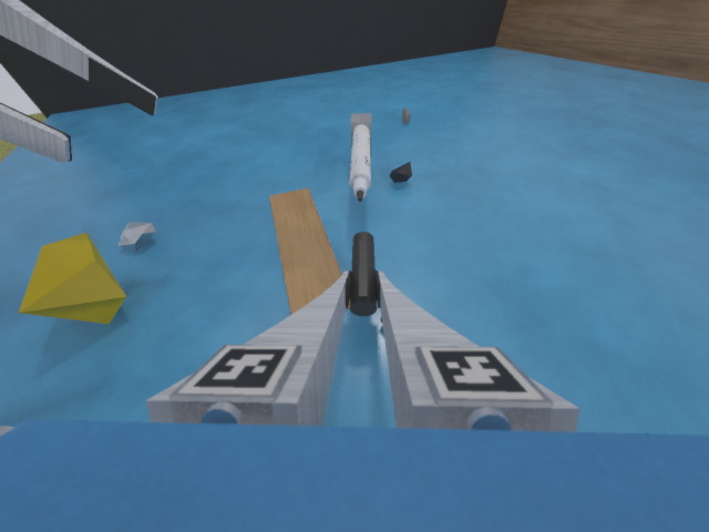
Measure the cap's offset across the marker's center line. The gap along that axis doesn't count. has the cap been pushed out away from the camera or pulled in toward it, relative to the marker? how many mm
pushed out away from the camera, 14 mm
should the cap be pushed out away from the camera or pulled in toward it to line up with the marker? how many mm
pulled in toward the camera, 14 mm
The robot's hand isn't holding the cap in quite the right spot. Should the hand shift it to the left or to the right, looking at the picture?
It should shift it to the left.
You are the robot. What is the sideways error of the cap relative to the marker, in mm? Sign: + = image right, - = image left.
+3 mm
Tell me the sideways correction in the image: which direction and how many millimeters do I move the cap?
Left, 3 mm
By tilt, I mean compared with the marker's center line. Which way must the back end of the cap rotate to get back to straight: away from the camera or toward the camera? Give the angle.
Away from the camera, 2°
